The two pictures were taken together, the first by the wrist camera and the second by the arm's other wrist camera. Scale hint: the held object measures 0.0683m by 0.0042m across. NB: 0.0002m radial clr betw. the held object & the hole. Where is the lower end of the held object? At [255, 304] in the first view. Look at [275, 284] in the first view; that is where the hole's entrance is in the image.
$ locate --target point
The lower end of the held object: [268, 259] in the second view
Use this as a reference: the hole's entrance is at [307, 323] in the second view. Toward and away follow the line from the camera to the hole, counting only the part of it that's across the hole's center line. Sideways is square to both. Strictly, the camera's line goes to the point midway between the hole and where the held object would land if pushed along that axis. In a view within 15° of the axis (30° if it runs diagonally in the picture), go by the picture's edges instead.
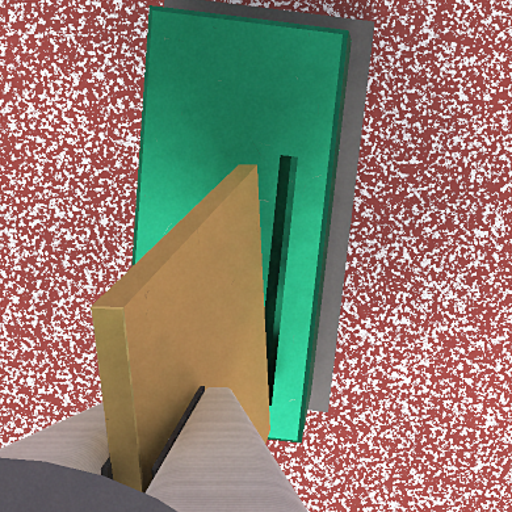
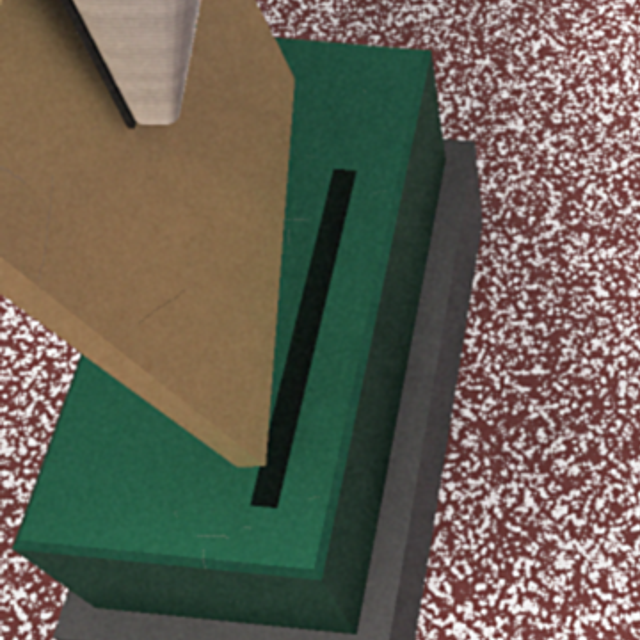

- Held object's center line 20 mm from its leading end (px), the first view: [236, 341]
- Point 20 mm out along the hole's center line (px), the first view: [266, 304]
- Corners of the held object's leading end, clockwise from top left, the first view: [238, 164], [257, 164], [270, 429], [253, 428]
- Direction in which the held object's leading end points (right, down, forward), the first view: [0.07, -0.31, 0.95]
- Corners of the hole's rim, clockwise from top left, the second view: [333, 168], [357, 170], [277, 508], [249, 505]
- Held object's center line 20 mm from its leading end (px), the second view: [226, 201]
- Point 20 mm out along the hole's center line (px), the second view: [284, 264]
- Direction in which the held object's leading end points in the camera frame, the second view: [0.05, 0.37, 0.93]
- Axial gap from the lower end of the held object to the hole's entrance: 21.1 mm
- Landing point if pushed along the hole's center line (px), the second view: [294, 322]
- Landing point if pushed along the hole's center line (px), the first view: [266, 283]

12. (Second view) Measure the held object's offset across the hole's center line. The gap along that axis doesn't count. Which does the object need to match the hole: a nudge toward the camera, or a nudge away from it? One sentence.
It needs a nudge toward the camera.

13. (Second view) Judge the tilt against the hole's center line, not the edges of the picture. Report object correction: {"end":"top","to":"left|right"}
{"end":"top","to":"right"}

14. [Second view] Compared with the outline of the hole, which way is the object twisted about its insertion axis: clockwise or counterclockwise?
It's twisted counterclockwise.

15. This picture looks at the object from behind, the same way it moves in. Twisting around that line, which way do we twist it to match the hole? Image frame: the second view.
Clockwise.

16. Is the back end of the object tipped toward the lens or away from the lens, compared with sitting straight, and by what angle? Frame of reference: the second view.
Toward the lens, 5°

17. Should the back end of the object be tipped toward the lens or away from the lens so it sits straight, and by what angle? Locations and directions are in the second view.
Away from the lens, 5°

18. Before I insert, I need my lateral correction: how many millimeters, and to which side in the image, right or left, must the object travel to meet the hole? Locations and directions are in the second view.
2.1 mm, right

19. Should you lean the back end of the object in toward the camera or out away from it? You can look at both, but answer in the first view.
toward

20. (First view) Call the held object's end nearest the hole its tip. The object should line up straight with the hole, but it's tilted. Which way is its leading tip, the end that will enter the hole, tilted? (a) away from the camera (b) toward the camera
b
